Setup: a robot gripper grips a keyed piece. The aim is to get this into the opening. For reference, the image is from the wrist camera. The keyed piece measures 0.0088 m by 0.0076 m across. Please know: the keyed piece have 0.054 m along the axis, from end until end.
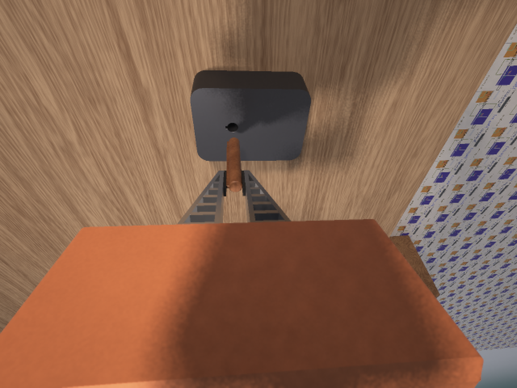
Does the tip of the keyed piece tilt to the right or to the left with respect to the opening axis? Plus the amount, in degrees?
left, 0.2°

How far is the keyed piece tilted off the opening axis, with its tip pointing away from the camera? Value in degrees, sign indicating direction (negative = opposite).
+9.5

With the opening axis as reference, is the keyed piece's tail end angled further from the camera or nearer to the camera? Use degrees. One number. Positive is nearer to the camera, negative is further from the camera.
+9.5

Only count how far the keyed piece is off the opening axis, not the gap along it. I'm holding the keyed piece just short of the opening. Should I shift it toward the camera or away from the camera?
I should shift it toward the camera.

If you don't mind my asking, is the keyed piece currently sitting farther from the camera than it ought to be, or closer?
farther
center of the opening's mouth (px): (232, 127)
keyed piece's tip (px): (234, 142)
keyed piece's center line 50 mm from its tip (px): (235, 183)
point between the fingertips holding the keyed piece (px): (234, 174)
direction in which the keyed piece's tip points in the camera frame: [-0.08, -0.60, 0.79]
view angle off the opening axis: 33.3°
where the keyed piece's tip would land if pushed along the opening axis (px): (233, 129)
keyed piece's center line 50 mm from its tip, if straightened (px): (235, 194)
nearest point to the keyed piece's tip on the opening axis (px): (232, 139)
